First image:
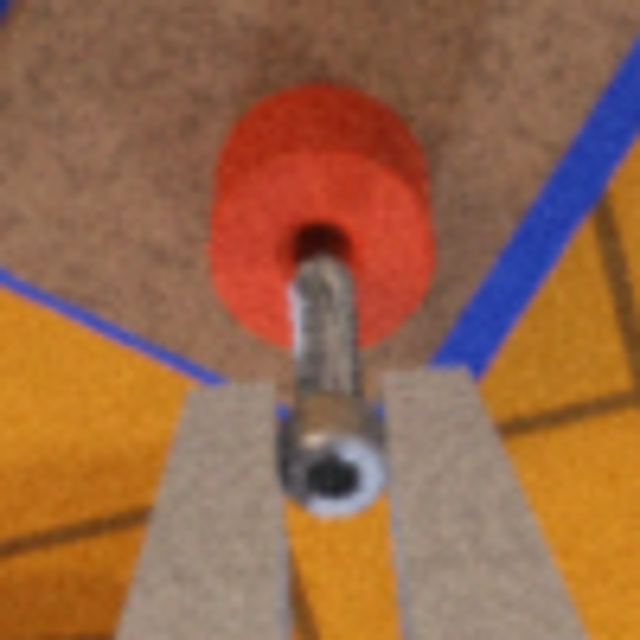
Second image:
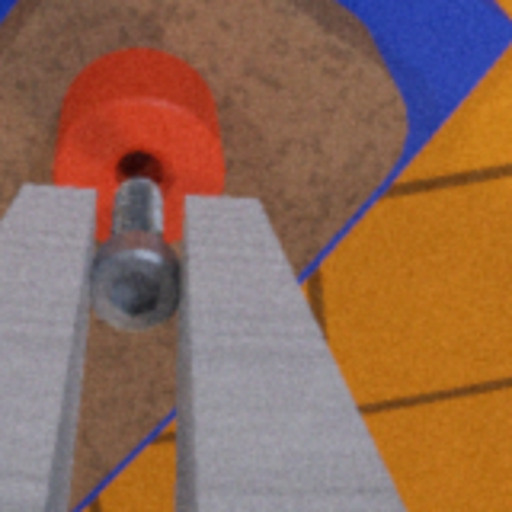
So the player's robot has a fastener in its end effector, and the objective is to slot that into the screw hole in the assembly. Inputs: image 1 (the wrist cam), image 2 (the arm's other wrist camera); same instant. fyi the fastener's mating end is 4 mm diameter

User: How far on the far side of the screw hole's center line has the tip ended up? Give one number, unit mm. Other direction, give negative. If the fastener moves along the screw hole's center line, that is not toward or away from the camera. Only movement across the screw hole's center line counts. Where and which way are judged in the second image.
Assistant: 0
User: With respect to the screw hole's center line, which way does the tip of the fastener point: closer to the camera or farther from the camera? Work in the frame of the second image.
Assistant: Farther
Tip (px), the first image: (323, 283)
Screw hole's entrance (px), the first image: (322, 256)
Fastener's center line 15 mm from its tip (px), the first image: (332, 433)
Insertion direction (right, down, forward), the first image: [0.11, -0.48, 0.87]
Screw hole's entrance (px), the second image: (138, 177)
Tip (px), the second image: (138, 199)
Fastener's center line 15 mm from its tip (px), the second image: (135, 270)
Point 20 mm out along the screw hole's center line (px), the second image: (139, 309)
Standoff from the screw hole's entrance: 4 mm
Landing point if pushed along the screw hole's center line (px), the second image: (138, 177)
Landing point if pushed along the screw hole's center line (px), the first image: (322, 256)
